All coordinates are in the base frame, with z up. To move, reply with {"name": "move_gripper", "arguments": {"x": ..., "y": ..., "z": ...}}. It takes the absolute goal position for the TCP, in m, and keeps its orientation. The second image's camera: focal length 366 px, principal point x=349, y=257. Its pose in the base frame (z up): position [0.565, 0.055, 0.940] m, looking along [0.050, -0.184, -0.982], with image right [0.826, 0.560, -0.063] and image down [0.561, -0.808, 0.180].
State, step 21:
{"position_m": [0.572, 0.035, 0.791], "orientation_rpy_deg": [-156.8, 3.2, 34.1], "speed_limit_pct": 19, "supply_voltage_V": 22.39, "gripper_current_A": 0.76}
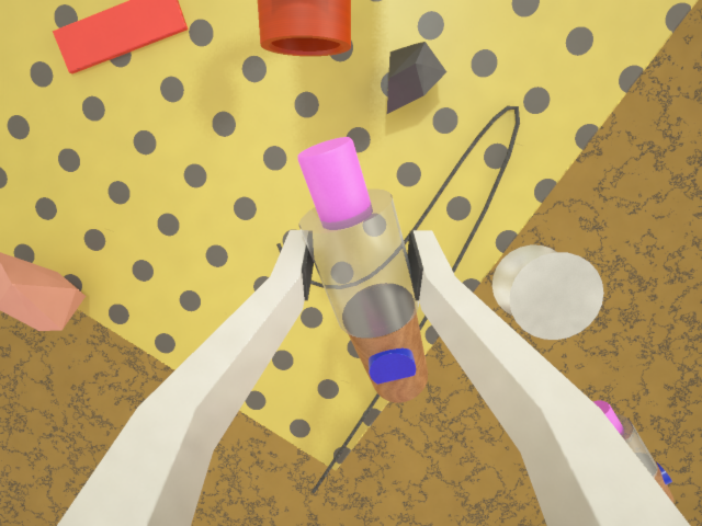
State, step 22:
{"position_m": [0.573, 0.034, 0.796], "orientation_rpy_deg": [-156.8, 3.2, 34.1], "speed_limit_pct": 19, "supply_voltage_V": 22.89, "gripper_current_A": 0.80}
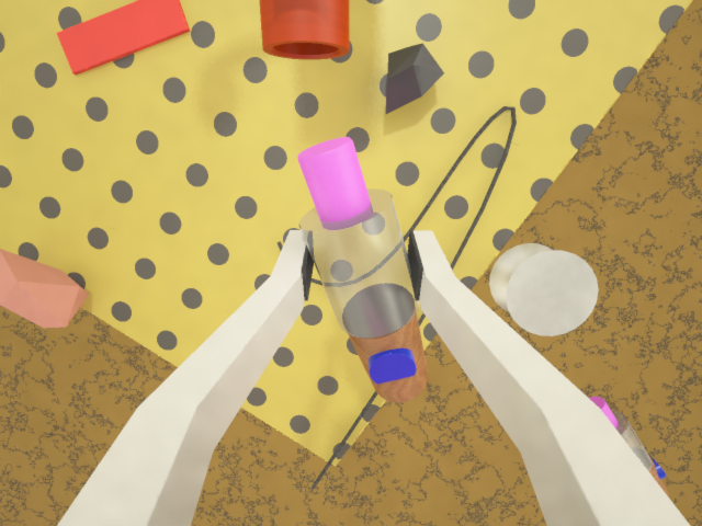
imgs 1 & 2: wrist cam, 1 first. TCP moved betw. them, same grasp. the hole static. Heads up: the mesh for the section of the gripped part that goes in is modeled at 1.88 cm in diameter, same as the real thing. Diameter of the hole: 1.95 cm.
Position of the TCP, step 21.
[0.572, 0.035, 0.791]
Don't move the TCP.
{"name": "move_gripper", "arguments": {"x": 0.573, "y": 0.034, "z": 0.796}}
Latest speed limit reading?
19%
